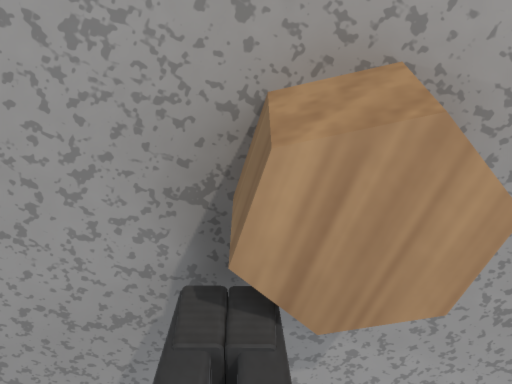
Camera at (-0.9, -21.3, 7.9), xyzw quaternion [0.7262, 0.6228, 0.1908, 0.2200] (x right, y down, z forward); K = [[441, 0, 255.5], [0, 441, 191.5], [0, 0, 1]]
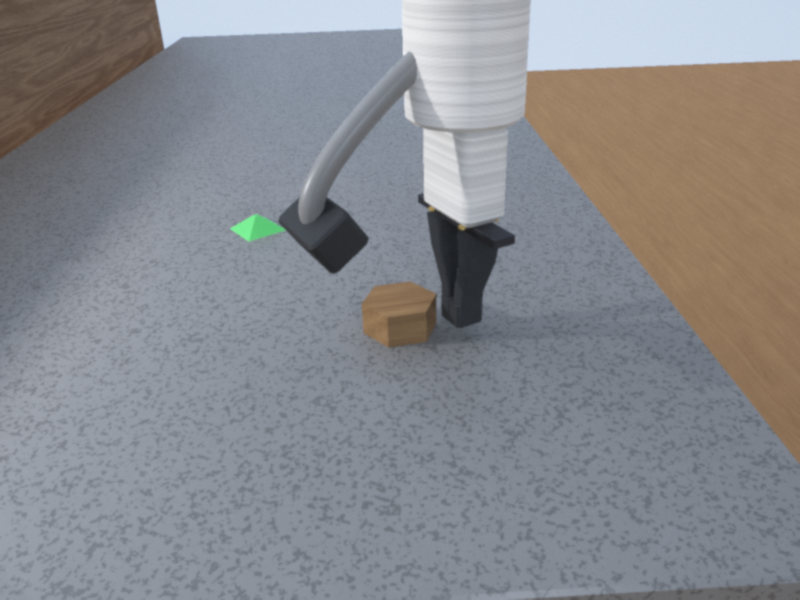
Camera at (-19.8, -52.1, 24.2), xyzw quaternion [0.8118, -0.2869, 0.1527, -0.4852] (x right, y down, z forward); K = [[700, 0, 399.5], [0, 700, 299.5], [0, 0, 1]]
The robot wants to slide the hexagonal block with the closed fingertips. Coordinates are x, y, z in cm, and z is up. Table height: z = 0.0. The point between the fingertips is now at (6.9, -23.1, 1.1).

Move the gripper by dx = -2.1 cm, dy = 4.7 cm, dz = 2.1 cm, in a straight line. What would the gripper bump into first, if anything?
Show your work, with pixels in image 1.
Path of the gripper's tip: (228, 314) to (491, 297)
Height above the table: 1.1 cm to 3.1 cm
After 0.6 cm, a finger hits the hexagonal block at (304, 324).
Answer: The hexagonal block
